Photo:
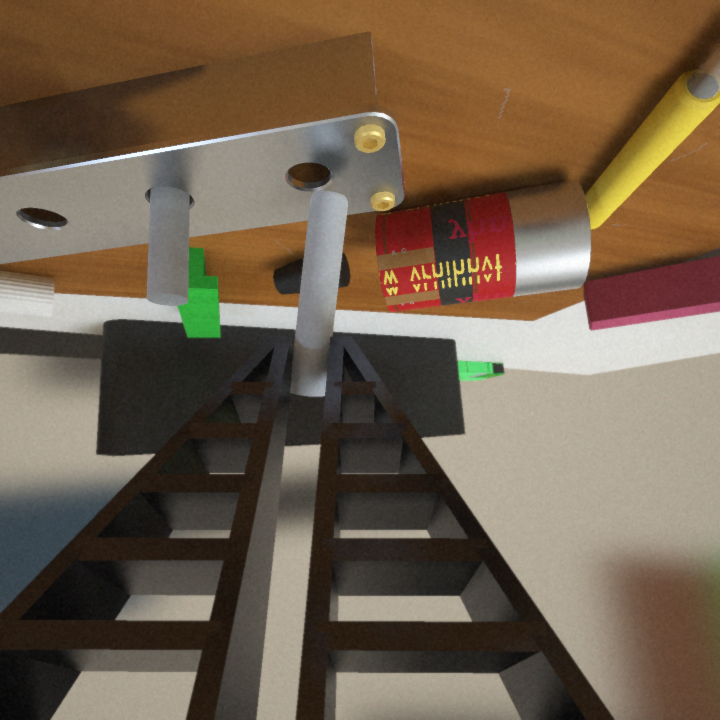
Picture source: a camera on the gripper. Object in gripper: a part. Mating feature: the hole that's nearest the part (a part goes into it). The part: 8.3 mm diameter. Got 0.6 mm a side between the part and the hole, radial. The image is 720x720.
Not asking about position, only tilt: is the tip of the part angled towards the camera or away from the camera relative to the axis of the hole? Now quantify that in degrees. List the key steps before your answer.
If it were straight, the part would be seen about 58° from end-on
It's seen about 75° from end-on
Its rear end leans 75 - 58 = 17° away from the camera, so its tip points towards the camera
Answer: 17° towards
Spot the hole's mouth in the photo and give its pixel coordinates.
(309, 177)
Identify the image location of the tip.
(329, 196)
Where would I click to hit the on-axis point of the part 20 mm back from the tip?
(319, 288)
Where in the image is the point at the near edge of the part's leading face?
(329, 191)
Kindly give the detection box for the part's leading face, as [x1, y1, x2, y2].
[312, 190, 346, 201]
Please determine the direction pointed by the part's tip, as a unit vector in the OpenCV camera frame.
[0.12, -0.99, -0.08]
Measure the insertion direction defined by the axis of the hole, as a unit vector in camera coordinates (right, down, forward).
[-0.06, -0.98, 0.19]
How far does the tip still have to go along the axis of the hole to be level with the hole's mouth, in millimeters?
4.1 mm
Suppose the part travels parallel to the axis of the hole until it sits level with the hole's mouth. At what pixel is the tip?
(328, 179)
